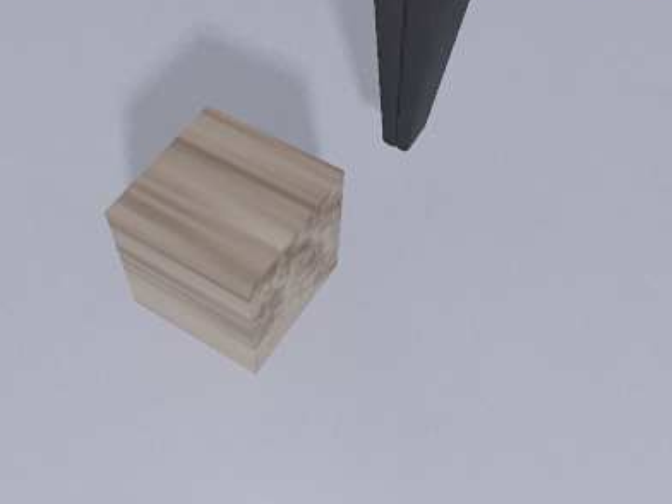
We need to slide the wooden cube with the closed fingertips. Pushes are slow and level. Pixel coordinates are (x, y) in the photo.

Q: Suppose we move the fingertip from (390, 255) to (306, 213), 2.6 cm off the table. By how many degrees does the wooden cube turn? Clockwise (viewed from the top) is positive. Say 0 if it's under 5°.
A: -9

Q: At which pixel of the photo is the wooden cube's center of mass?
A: (232, 240)

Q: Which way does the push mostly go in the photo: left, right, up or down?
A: left
